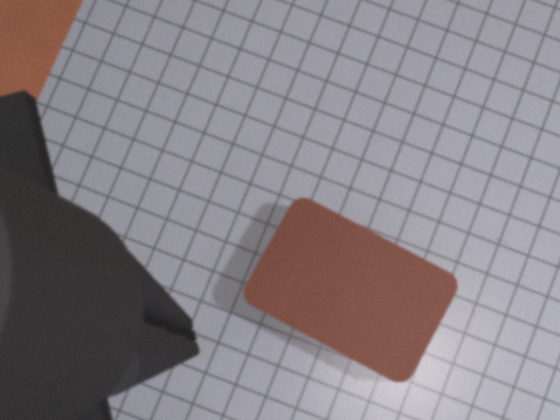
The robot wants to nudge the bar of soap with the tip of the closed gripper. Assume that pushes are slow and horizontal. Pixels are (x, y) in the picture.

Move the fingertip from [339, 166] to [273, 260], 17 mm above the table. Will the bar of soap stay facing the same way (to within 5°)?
No
